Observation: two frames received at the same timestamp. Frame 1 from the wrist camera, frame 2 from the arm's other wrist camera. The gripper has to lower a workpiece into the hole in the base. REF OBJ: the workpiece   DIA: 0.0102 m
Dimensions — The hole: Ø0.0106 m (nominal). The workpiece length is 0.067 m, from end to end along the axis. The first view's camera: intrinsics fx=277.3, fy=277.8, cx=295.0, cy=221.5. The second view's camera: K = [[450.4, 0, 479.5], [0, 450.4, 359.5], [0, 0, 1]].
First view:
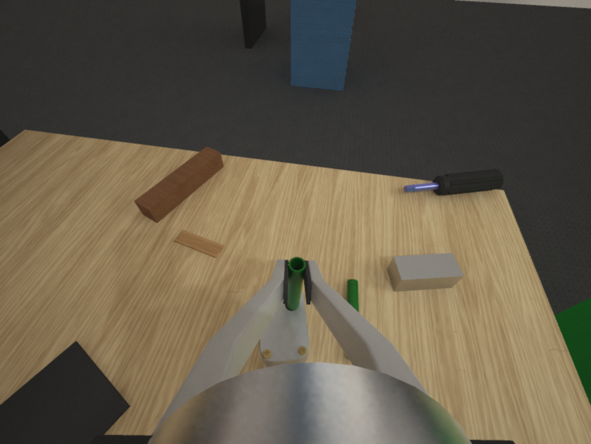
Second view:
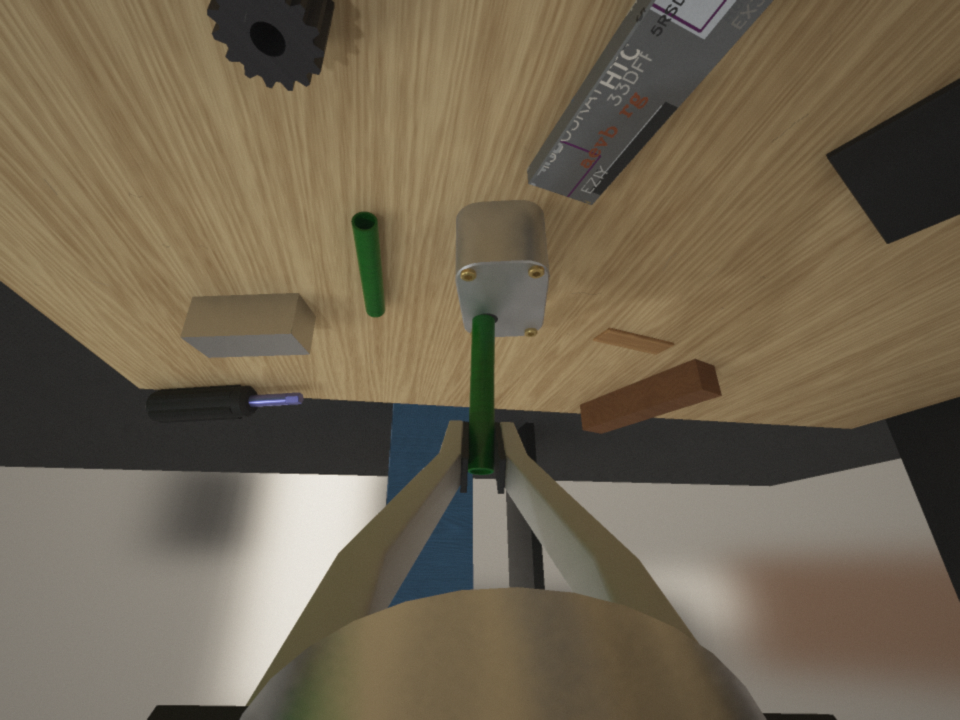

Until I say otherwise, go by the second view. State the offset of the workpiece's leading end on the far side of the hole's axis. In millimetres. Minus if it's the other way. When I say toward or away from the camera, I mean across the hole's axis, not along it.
0.3
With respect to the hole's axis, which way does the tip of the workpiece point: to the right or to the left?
Right
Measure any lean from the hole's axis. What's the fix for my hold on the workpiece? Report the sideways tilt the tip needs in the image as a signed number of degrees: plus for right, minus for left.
-2°
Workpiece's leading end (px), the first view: (293, 303)
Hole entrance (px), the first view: (291, 304)
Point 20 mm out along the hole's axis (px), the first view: (291, 293)
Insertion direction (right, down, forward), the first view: [-0.01, 0.62, 0.78]
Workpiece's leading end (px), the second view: (483, 320)
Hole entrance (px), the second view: (486, 319)
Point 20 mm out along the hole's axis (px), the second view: (486, 360)
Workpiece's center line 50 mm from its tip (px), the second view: (481, 428)
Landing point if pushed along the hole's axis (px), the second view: (483, 319)
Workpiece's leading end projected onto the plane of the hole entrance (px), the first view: (293, 303)
